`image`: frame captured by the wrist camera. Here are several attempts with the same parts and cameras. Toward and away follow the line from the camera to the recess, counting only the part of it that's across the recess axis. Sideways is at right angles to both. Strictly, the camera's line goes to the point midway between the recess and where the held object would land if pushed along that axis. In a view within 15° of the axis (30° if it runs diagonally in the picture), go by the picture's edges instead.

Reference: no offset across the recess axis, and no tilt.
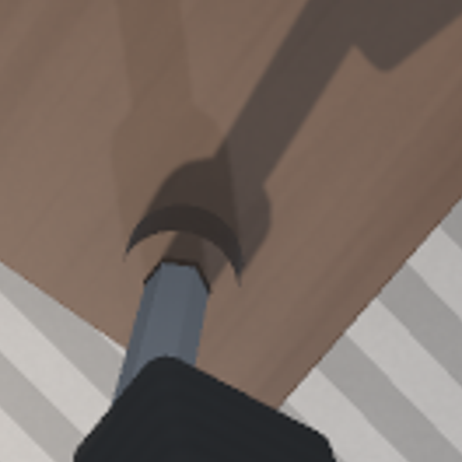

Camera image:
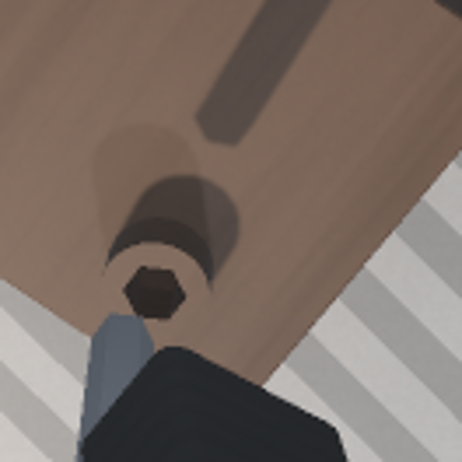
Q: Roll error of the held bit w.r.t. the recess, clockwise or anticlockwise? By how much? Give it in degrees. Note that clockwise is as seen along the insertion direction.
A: clockwise, 1°
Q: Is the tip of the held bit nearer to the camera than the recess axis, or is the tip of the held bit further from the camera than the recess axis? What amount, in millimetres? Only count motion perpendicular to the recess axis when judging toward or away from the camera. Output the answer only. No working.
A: nearer, 0.7 mm
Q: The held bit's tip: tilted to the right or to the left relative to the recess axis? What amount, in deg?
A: left, 3°
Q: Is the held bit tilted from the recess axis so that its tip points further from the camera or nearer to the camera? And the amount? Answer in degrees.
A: further, 7°
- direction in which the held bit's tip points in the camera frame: [0.09, -0.21, 0.97]

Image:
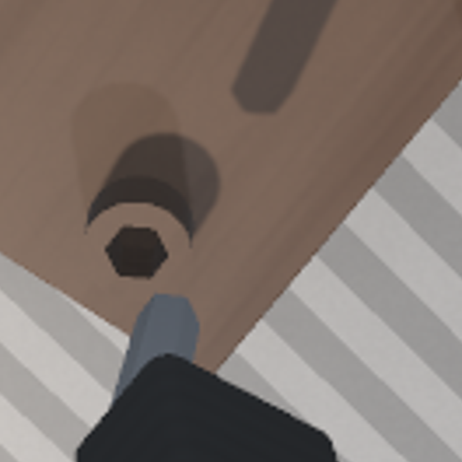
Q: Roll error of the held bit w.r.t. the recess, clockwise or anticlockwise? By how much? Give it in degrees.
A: 0°
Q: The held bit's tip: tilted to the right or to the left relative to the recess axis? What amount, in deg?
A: right, 4°
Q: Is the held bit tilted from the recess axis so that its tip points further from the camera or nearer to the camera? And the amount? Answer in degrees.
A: further, 6°
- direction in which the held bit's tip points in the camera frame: [0.18, -0.24, 0.95]

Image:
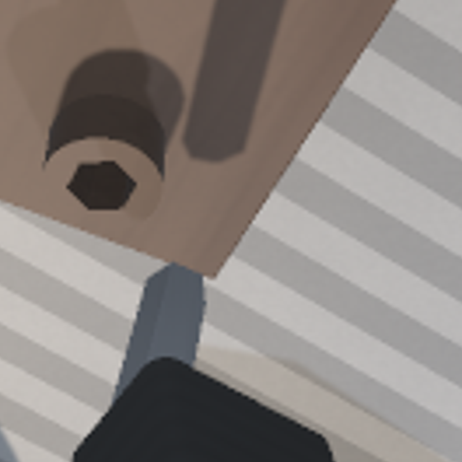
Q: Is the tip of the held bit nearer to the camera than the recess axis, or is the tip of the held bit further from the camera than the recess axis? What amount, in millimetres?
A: further, 7.5 mm
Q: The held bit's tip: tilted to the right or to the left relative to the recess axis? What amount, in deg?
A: right, 5°
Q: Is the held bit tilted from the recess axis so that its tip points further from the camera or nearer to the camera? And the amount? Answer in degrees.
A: further, 18°
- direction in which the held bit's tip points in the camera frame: [0.19, -0.30, 0.93]

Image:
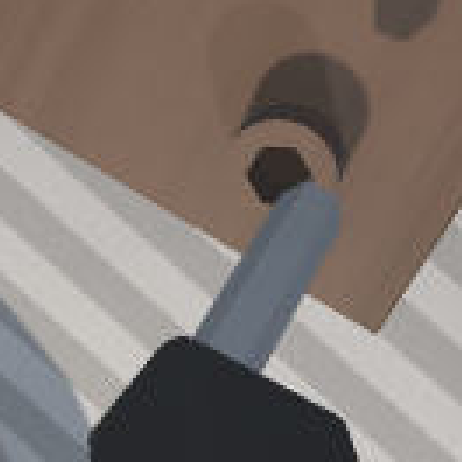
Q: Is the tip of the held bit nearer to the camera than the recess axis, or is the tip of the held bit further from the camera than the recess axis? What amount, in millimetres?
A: nearer, 2.3 mm
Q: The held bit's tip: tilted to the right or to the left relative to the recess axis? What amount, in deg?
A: right, 4°
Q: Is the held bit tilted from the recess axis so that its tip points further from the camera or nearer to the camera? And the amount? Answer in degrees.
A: nearer, 17°
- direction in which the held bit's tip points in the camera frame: [0.44, -0.46, 0.77]
